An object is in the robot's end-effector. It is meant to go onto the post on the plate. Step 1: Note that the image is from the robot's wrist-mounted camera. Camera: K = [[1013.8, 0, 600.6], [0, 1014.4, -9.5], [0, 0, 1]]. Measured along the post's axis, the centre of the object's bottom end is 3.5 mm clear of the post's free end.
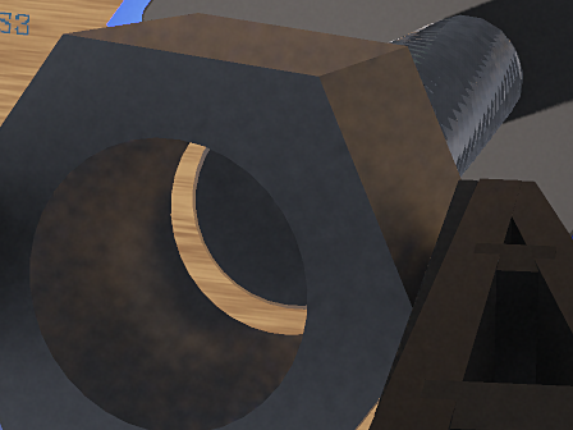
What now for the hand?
Tilt the object's back end 6 degrees to the right, pivoting on its leading end. Then guide it straight on.
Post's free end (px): (296, 204)
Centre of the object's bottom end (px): (282, 216)
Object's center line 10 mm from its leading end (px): (219, 254)
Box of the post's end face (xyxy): [195, 102, 397, 305]
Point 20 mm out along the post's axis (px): (191, 286)
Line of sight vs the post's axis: 25 degrees
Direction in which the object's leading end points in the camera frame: [0.16, -0.06, 0.99]
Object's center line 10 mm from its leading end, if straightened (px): (233, 254)
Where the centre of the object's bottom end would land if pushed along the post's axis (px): (297, 204)
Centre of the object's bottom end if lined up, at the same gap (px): (281, 216)
